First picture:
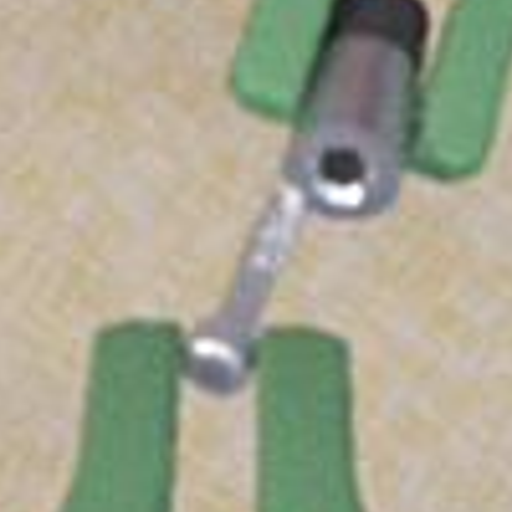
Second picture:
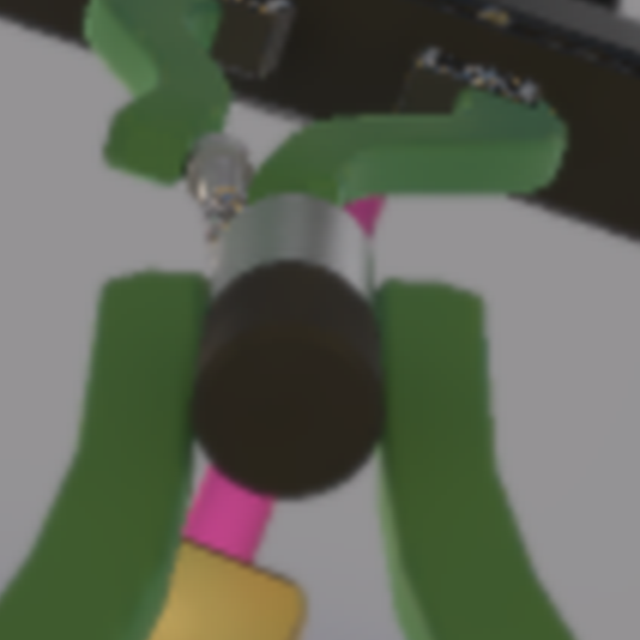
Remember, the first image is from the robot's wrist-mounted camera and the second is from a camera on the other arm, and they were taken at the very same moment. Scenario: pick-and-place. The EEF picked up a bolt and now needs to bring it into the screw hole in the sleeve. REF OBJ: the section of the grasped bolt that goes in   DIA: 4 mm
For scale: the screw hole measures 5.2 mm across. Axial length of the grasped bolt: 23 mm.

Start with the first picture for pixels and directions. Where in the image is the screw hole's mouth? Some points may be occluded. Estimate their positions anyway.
(341, 174)

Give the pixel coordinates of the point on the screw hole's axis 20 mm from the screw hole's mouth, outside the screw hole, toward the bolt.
(308, 316)

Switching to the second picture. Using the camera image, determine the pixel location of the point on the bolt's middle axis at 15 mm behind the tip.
(223, 194)

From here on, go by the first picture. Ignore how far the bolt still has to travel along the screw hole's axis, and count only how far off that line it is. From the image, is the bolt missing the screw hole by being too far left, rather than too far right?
Yes

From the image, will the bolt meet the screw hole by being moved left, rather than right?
No

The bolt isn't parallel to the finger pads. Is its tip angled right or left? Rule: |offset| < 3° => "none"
Right

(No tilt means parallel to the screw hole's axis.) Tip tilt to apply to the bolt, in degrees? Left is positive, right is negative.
+6°

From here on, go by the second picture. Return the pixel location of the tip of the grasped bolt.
(233, 257)

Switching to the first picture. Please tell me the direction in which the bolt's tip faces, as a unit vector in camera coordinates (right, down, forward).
[0.33, -0.65, 0.68]

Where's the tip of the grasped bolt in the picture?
(287, 198)

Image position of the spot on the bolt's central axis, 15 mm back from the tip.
(240, 307)

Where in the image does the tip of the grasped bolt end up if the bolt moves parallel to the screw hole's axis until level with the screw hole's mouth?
(302, 142)

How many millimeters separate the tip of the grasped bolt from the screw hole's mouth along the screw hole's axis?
8.5 mm

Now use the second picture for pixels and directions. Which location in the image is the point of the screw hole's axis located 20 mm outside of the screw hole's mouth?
(295, 190)

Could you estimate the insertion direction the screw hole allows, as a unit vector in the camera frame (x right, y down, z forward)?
[-0.03, 0.33, -0.94]

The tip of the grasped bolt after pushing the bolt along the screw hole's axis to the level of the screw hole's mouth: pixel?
(228, 295)

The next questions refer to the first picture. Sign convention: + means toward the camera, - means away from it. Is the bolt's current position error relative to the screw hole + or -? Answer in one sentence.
The error is +.

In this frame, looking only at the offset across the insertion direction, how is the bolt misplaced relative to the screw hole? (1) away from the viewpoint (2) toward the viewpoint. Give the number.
2

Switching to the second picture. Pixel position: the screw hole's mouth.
(292, 270)

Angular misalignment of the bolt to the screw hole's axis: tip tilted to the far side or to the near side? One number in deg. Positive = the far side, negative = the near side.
2

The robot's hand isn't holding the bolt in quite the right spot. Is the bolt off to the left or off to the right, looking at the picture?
It's off to the left.

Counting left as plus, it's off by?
4.7 mm
